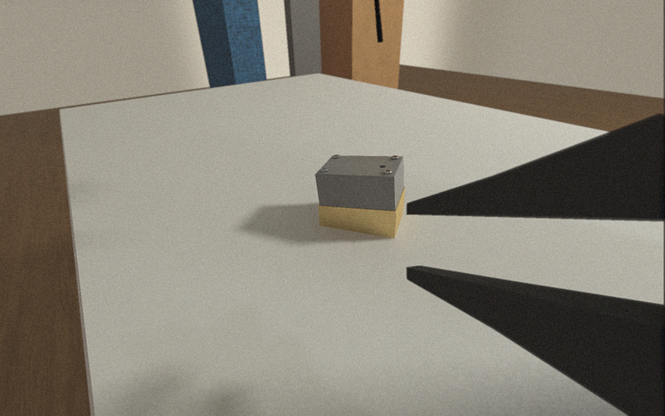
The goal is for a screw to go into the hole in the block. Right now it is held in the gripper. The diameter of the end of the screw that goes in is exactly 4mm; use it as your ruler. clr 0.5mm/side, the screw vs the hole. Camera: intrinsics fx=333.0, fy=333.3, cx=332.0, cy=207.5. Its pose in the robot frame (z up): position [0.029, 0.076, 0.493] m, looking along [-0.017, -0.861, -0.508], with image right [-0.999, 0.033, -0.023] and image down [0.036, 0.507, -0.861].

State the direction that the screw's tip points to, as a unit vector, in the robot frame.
[-0.16, -0.04, -0.99]
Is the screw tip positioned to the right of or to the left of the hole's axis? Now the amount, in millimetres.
Right, 2.2 mm
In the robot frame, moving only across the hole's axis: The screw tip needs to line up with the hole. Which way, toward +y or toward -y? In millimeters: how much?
-y, 0.8 mm
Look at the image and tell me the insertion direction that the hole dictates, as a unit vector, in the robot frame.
[-0.09, 0.03, -1.00]
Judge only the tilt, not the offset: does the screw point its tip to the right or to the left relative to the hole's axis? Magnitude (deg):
Right, 3 deg
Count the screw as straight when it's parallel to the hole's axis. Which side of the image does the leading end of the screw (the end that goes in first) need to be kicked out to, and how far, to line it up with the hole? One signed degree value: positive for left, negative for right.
3°
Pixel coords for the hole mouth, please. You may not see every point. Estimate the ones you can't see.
[382, 166]
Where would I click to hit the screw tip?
[380, 42]
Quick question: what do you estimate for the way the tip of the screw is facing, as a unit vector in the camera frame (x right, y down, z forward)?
[0.18, 0.82, 0.54]
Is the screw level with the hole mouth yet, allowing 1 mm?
No
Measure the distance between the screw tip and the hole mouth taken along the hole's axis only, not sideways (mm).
80.6 mm
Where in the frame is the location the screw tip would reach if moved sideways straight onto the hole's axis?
[376, 42]
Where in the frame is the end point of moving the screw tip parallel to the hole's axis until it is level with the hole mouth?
[385, 166]
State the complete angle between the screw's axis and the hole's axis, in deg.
6 deg
